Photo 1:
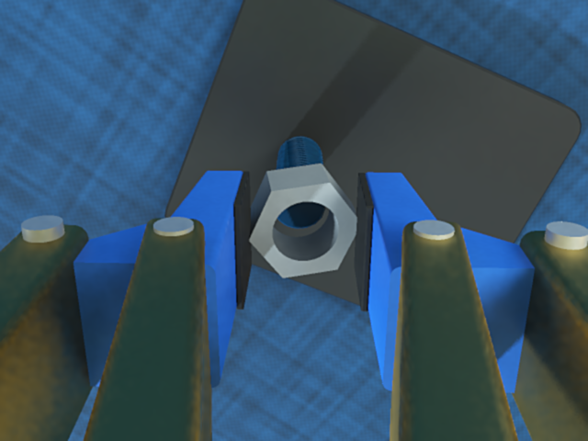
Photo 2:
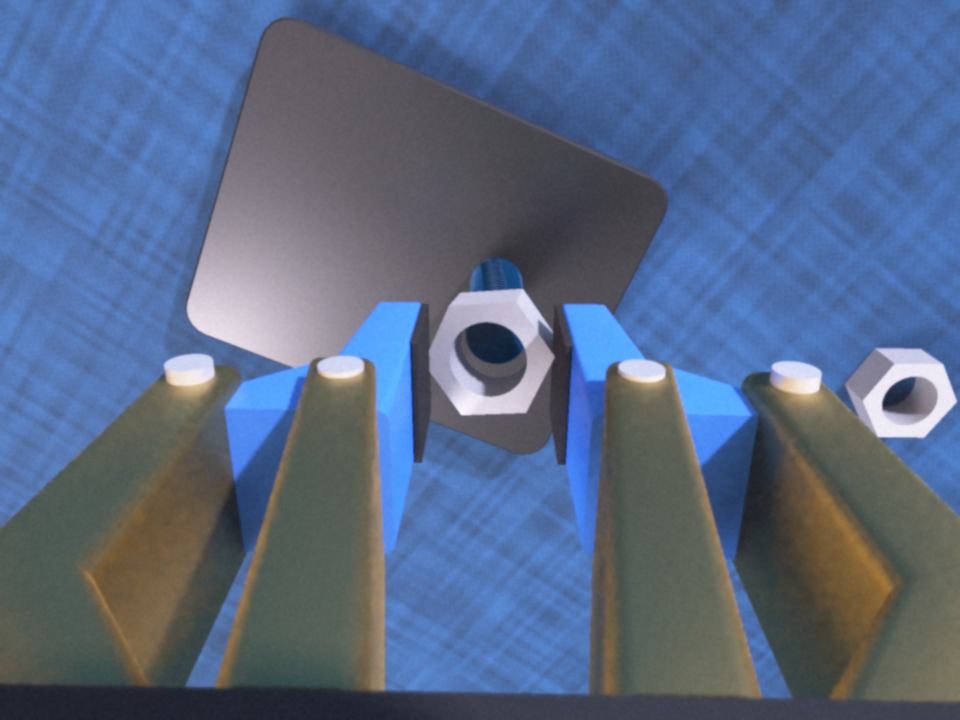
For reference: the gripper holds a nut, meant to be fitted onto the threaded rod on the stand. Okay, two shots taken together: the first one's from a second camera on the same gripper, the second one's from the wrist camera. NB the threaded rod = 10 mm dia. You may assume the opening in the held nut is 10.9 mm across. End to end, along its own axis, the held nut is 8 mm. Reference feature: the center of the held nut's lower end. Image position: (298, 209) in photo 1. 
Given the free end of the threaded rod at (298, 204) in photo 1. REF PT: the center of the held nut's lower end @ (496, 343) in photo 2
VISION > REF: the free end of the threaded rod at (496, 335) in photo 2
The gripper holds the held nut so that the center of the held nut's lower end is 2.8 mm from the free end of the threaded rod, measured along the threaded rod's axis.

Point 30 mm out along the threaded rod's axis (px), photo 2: (497, 426)
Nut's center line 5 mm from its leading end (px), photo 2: (491, 352)
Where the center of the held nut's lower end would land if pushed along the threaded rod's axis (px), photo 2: (496, 336)
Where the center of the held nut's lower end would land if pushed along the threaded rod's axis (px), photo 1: (298, 203)
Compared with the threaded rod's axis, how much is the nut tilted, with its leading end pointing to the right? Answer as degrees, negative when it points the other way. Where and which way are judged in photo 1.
-8.4
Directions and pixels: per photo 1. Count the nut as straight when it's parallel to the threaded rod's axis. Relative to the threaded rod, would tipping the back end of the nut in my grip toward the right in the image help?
No
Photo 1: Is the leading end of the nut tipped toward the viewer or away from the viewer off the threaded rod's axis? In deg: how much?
4.4 degrees toward
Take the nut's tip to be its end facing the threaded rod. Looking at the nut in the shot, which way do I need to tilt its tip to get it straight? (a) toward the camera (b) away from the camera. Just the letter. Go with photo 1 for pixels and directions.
b
